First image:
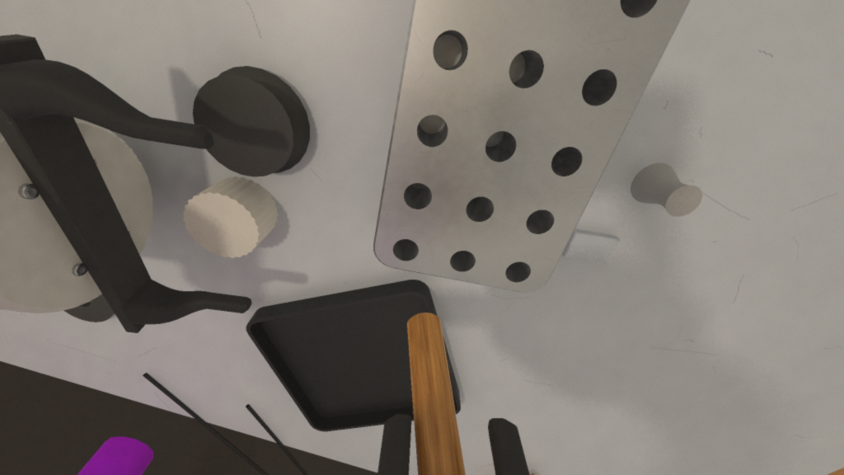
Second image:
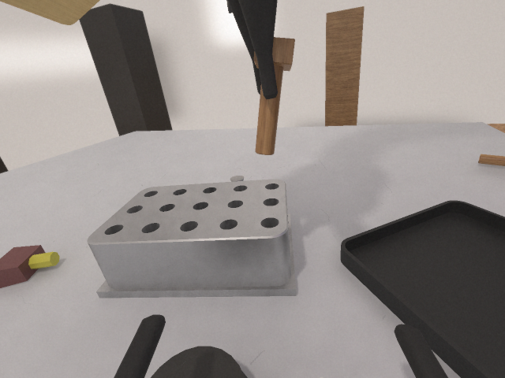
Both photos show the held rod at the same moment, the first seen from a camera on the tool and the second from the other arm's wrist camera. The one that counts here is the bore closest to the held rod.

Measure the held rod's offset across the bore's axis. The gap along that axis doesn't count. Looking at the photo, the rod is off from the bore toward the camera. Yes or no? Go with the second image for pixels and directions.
No
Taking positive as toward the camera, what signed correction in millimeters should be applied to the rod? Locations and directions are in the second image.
+8.3 mm
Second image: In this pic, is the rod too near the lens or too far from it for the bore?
Too far
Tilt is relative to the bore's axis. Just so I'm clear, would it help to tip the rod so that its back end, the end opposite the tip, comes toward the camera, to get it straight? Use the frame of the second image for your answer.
Yes
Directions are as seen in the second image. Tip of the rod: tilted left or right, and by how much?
Left by 11°
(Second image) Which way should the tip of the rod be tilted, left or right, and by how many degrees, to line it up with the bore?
Right, 11 degrees
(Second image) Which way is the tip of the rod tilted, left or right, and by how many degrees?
Left, 11 degrees
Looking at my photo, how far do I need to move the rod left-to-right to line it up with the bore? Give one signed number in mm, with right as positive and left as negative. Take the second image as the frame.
-0.8 mm
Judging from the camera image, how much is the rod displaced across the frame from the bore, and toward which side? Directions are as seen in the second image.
0.8 mm toward the right
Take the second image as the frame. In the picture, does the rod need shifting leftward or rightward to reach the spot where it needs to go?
It needs shifting leftward.
